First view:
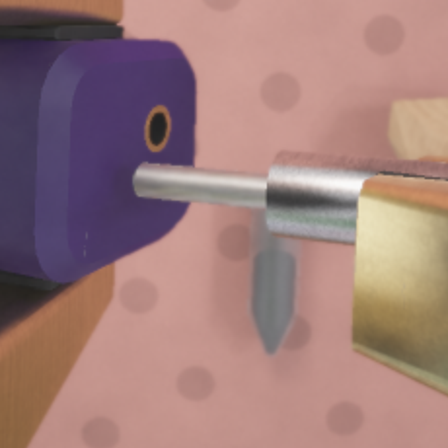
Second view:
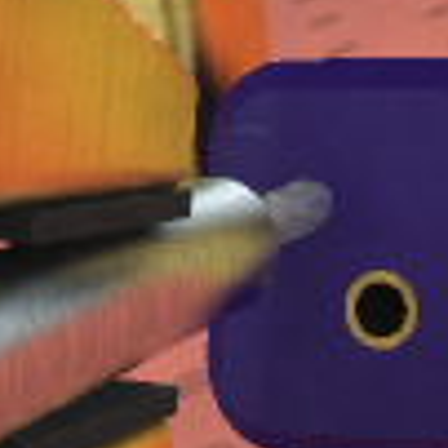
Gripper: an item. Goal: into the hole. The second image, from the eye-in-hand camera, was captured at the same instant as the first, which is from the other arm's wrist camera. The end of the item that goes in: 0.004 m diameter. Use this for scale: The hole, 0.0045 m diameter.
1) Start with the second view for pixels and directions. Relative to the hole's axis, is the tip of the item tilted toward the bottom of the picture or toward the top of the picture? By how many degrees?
up, 5.0 degrees

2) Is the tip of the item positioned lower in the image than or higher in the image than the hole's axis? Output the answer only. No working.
higher

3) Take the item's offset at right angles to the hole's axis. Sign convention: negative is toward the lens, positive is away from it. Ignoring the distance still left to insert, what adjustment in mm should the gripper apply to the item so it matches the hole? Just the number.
-2.1

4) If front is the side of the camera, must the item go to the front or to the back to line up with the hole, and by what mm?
To the front, 2.1 mm.

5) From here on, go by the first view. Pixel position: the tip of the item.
(138, 179)

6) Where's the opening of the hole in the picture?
(157, 128)

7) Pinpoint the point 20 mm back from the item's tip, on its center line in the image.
(296, 194)

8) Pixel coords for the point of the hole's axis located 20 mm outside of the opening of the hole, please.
(297, 143)

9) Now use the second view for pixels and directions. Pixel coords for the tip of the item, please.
(312, 202)

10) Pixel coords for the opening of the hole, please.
(381, 309)

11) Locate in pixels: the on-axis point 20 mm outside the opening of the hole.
(280, 349)

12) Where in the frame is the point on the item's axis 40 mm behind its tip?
(51, 318)

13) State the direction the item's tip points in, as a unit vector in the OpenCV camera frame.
[0.25, -0.01, 0.97]

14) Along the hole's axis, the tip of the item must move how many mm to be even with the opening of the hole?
3.0 mm

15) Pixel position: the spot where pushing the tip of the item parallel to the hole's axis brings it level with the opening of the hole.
(326, 199)

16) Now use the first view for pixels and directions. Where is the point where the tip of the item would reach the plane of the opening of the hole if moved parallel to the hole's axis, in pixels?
(117, 176)

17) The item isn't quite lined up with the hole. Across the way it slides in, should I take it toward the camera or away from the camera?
away
